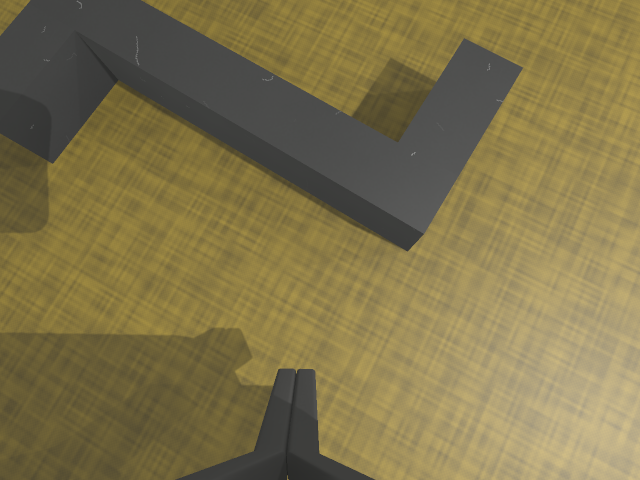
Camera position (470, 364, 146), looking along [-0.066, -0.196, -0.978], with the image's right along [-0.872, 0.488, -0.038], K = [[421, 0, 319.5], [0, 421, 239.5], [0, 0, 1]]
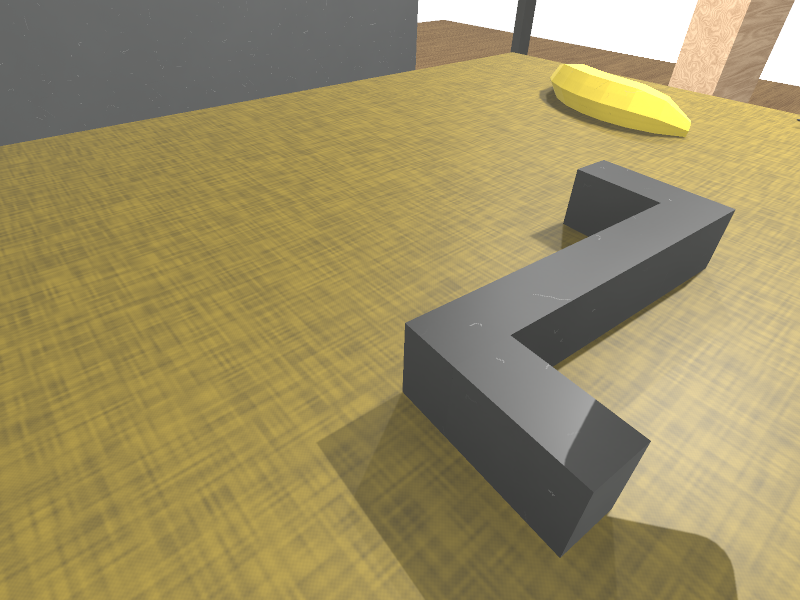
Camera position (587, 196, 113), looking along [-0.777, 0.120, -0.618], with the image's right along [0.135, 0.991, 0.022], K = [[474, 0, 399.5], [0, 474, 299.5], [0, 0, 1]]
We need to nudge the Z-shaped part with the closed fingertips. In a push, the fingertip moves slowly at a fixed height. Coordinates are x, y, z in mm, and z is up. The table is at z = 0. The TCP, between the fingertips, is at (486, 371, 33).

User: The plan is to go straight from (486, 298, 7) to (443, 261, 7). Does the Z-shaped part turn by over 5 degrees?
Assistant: Yes
